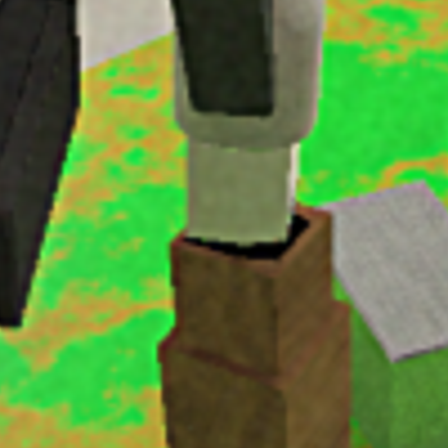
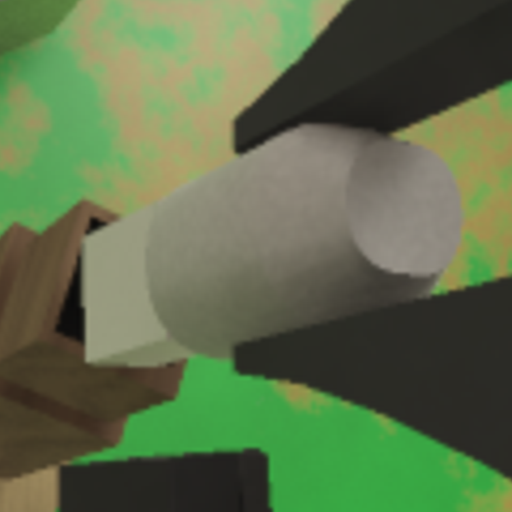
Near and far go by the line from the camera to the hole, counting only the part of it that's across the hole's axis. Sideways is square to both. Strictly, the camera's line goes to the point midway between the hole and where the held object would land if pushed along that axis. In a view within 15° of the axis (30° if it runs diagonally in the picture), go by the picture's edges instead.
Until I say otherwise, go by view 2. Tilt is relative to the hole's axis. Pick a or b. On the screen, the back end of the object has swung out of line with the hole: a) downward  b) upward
a
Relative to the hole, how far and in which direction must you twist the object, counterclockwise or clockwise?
Twist it 20° clockwise.
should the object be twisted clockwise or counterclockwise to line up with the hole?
clockwise
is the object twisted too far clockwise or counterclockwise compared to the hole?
counterclockwise
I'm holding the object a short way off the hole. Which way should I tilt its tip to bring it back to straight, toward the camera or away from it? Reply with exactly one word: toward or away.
away
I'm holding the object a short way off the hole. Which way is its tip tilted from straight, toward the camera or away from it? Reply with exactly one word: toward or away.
toward
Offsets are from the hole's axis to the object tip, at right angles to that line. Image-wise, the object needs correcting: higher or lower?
Higher
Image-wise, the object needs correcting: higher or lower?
Higher
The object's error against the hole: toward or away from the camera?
Toward
